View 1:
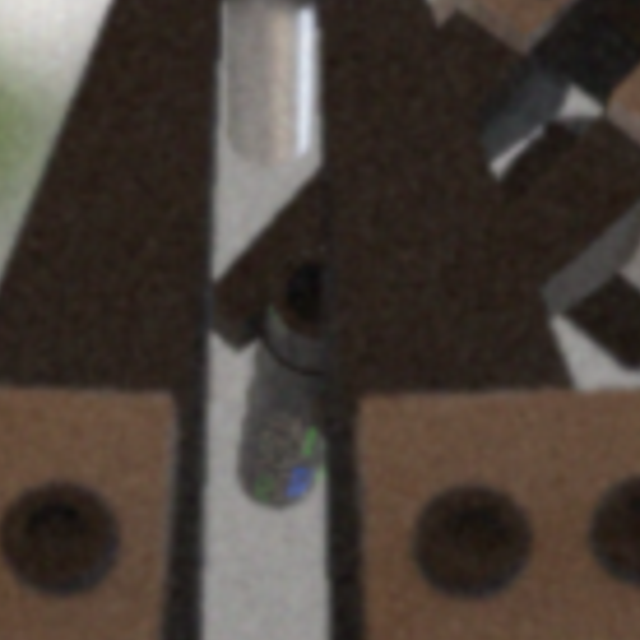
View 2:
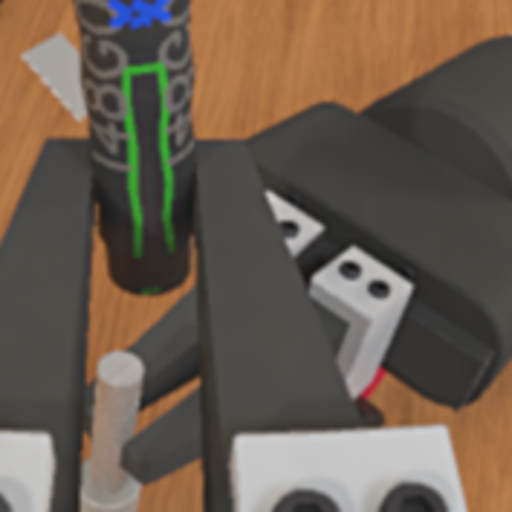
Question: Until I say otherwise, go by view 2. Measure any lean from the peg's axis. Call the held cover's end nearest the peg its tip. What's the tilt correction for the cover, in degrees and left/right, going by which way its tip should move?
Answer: 8° left

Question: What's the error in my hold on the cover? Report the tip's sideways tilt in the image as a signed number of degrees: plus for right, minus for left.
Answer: 8°

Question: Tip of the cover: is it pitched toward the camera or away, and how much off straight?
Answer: Away, 2°

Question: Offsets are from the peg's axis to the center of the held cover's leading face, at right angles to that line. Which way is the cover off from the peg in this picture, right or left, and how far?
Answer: Right, 2.7 mm

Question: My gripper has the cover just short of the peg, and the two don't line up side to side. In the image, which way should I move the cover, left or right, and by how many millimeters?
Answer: Left, 2.7 mm

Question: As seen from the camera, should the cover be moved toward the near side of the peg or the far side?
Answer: far

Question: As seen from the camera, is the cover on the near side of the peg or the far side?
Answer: near

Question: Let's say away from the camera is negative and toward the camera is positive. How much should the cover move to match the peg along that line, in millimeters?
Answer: -6.5 mm
